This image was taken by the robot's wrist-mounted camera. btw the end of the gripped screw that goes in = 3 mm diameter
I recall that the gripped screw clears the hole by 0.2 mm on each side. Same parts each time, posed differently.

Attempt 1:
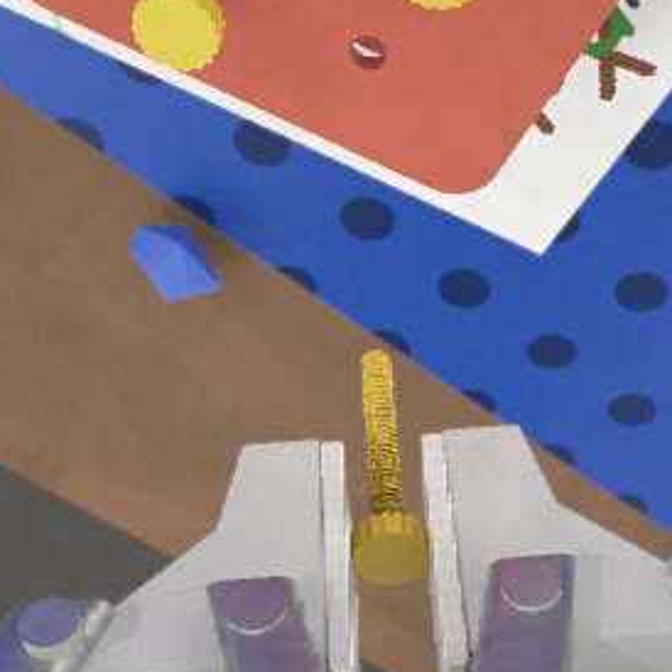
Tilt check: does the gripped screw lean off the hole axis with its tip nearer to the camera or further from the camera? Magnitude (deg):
6° further
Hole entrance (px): (368, 53)
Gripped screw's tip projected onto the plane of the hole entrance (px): (390, 277)
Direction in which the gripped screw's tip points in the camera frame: [-0.09, -0.74, 0.67]
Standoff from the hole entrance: 11.9 mm

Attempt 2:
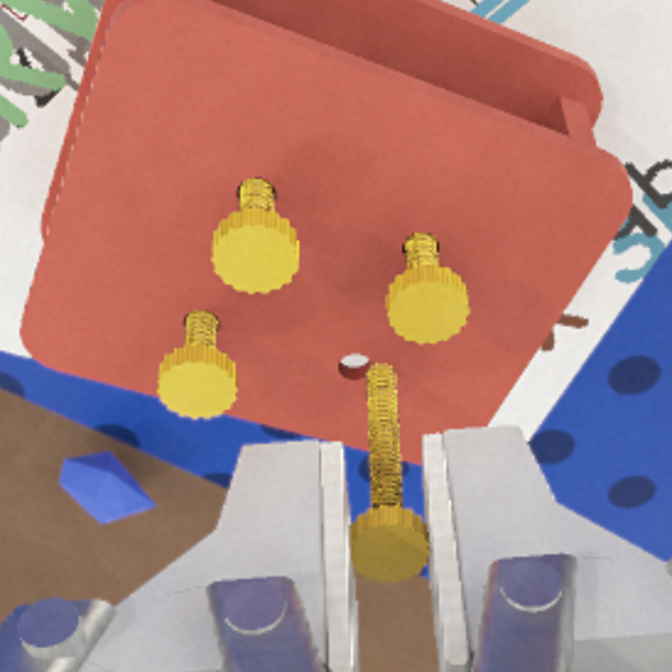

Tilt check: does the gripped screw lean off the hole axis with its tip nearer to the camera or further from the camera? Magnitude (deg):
6° further
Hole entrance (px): (355, 367)
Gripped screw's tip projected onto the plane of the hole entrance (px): (380, 372)
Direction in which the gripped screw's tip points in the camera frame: [-0.06, -0.67, 0.74]
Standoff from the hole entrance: 0.3 mm

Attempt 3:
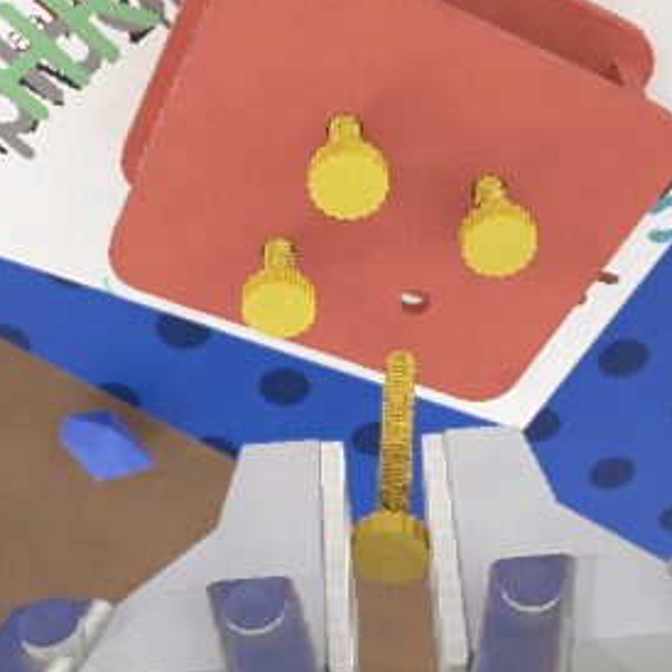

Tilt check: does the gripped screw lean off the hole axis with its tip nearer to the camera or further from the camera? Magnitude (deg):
1° further
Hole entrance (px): (415, 302)
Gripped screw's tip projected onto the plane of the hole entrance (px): (393, 285)
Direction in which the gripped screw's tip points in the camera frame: [0.01, -0.73, 0.68]
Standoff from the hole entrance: 12.0 mm

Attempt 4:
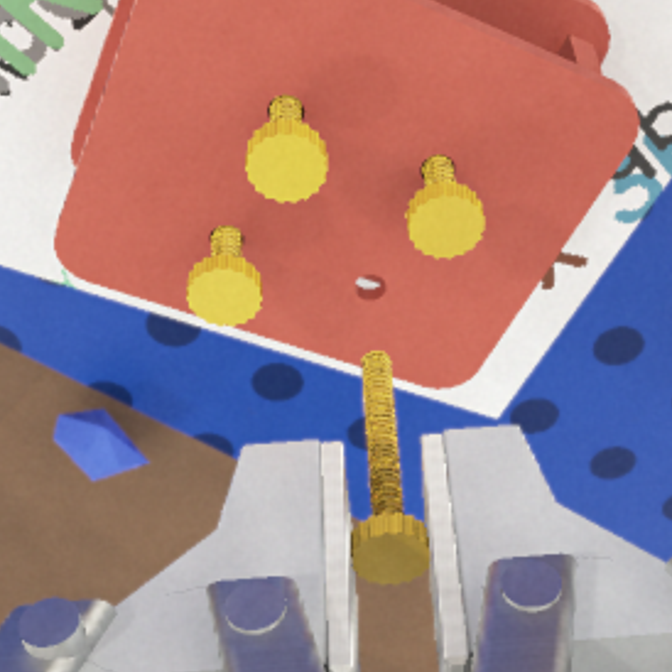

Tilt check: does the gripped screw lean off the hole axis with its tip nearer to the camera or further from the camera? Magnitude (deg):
0°
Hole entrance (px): (370, 287)
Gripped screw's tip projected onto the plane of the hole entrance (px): (370, 287)
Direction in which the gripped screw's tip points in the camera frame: [-0.09, -0.74, 0.67]
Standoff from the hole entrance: 11.4 mm

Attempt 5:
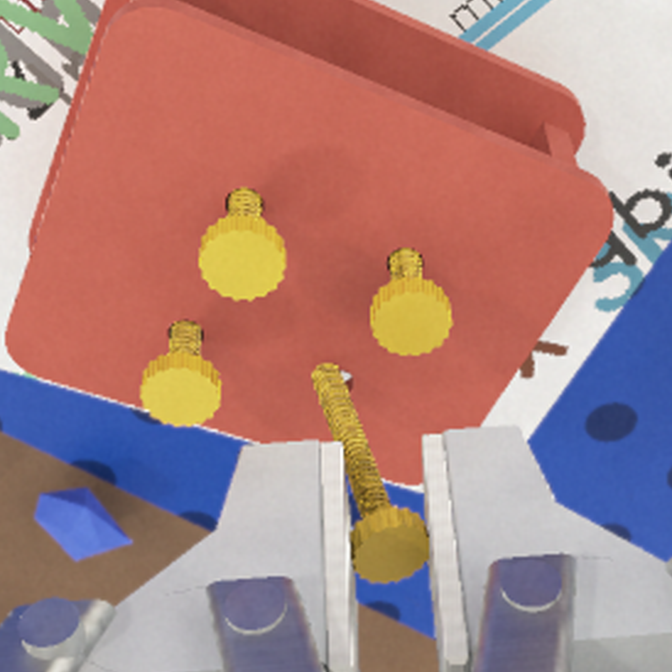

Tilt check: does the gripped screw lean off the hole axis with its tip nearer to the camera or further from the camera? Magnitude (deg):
1° further
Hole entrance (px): (337, 382)
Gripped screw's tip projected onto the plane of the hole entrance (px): (325, 369)
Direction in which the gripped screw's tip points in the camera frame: [-0.29, -0.67, 0.68]
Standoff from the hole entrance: 0.6 mm
